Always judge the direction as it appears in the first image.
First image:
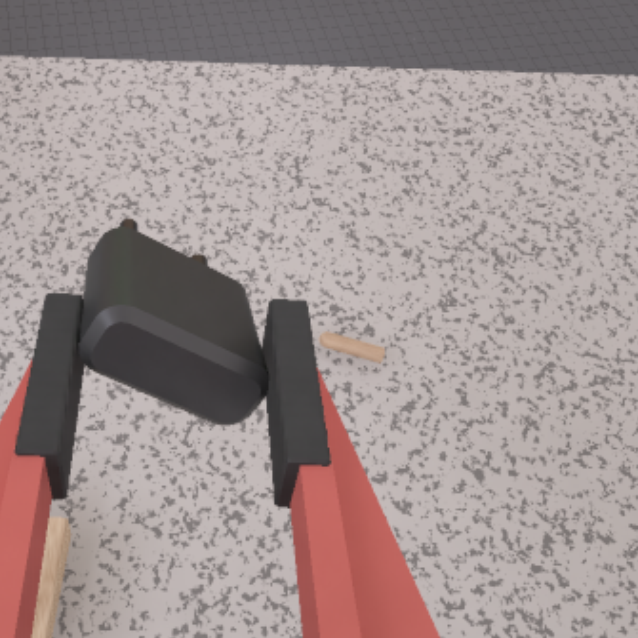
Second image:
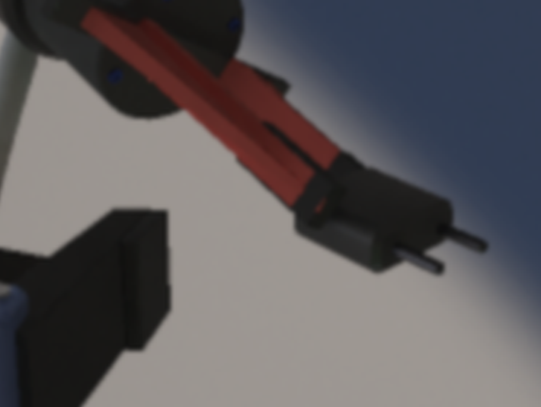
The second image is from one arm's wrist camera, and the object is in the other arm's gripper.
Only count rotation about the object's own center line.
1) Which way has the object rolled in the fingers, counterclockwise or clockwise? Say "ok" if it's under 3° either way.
Clockwise

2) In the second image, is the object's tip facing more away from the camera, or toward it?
Toward

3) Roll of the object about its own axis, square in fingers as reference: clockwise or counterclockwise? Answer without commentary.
Clockwise
